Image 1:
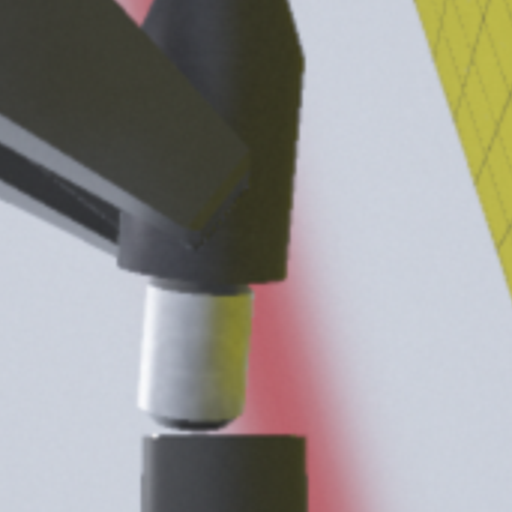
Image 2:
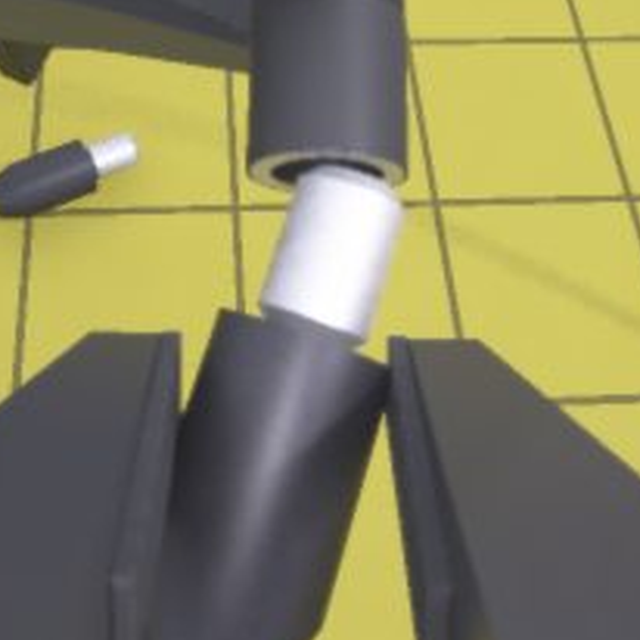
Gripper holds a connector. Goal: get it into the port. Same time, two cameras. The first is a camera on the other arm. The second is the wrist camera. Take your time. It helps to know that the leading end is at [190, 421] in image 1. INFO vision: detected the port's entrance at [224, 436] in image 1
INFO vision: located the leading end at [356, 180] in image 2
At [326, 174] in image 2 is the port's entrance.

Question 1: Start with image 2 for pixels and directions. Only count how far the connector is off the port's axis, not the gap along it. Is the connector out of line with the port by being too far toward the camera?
Yes

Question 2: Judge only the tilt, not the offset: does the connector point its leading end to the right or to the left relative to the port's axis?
right

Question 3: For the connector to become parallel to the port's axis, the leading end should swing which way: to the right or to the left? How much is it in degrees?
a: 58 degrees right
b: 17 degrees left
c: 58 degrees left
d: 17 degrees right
b

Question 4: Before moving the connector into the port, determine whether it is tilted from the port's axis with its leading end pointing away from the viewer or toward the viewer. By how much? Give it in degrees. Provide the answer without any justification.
toward, 4 degrees

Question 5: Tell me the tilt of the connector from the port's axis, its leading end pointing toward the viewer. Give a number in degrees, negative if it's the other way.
4
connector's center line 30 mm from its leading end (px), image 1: [215, 92]
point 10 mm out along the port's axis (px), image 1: [224, 325]
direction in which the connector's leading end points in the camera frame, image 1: [-0.08, 0.99, 0.12]
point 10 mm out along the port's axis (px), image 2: [325, 287]
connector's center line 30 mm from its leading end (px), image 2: [242, 543]
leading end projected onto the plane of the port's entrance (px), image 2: [356, 164]
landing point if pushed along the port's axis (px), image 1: [190, 437]
